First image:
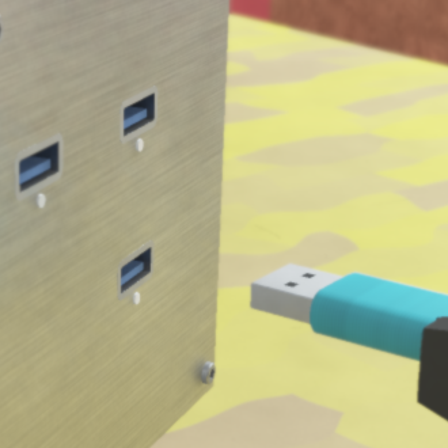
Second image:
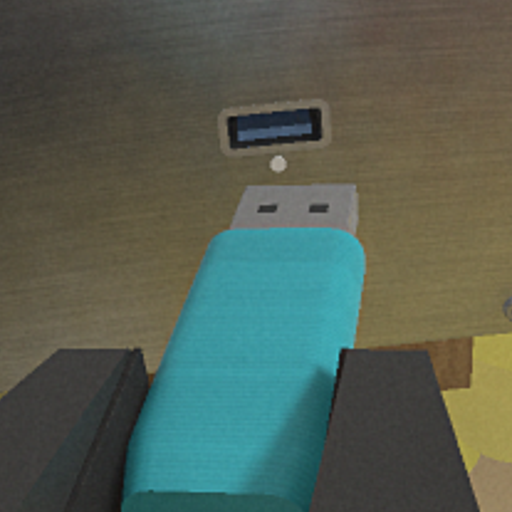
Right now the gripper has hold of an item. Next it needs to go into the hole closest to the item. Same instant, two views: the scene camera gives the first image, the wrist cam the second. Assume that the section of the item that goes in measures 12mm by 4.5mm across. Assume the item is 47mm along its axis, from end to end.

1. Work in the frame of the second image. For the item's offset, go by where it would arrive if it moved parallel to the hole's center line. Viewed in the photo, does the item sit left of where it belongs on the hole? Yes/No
No
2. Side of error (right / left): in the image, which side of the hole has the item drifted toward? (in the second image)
Right
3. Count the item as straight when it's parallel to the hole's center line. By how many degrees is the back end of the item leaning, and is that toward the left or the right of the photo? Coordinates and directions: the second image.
12.3°, toward the left.
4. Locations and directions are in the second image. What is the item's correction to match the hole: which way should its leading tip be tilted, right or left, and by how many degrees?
Left, 12.3 degrees
